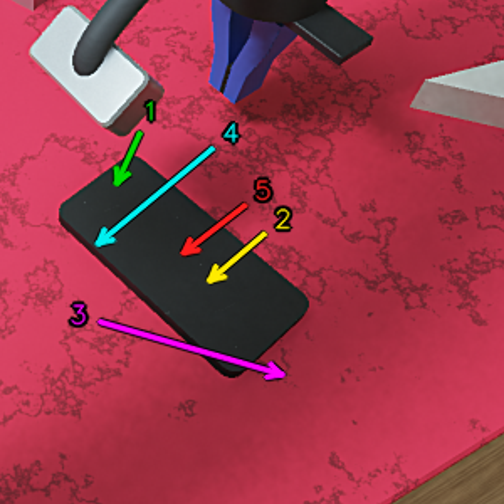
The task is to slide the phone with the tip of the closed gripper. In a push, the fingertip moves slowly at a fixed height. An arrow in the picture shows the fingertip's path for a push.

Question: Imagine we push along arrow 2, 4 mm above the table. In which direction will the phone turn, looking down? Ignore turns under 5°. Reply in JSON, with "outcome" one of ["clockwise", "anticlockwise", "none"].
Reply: {"outcome": "clockwise"}
